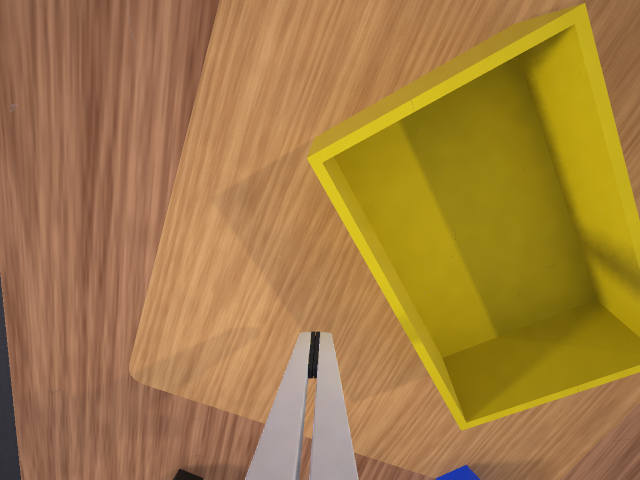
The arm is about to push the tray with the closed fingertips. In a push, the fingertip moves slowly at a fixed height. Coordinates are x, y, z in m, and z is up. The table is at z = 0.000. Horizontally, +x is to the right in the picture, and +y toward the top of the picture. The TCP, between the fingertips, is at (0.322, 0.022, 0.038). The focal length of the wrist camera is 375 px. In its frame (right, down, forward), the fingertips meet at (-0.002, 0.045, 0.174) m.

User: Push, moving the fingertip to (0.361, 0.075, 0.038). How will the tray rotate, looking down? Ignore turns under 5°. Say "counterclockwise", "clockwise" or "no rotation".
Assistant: clockwise

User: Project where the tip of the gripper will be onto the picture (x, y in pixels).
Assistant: (411, 230)

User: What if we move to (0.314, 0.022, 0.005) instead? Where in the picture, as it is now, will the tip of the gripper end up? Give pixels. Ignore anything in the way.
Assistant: (303, 297)

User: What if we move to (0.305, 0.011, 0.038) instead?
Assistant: (281, 354)
